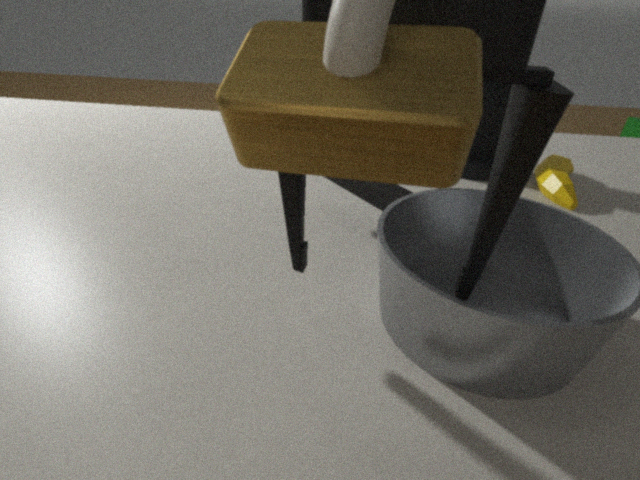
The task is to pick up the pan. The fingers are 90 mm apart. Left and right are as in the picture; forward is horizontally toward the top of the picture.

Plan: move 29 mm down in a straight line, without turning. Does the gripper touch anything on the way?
No
